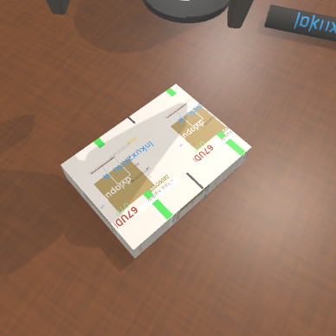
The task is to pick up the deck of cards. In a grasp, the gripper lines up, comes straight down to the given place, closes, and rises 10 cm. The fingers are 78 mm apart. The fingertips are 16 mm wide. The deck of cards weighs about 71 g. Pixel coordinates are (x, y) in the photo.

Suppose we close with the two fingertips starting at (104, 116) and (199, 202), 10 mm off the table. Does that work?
Yes.
